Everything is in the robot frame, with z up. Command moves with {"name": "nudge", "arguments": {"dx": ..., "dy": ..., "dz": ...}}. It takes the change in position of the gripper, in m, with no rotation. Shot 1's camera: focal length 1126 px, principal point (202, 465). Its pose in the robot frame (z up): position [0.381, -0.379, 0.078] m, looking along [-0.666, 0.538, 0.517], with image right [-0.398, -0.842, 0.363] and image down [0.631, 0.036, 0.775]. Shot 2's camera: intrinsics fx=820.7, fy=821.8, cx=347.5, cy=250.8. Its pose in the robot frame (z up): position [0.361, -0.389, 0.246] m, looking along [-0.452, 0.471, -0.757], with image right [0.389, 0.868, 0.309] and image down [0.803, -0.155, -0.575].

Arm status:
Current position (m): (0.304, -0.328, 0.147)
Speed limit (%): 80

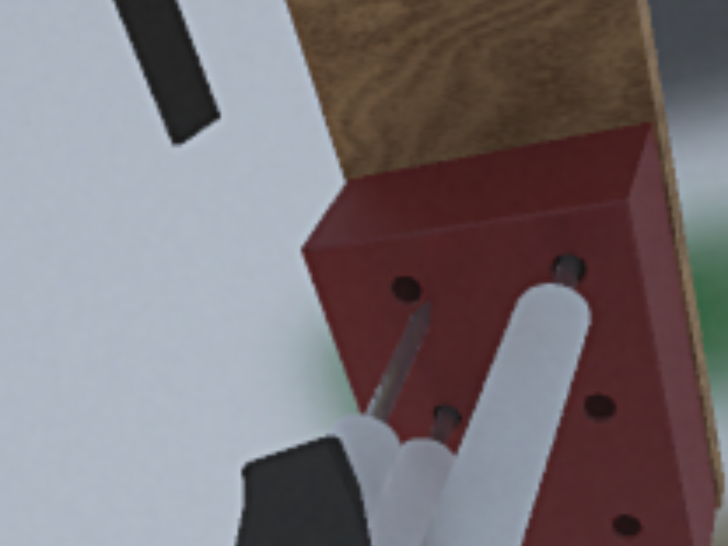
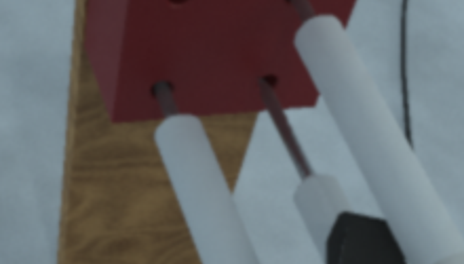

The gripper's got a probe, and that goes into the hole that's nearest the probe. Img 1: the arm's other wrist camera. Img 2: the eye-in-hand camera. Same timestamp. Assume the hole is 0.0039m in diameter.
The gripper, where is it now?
(0.304, -0.328, 0.147)
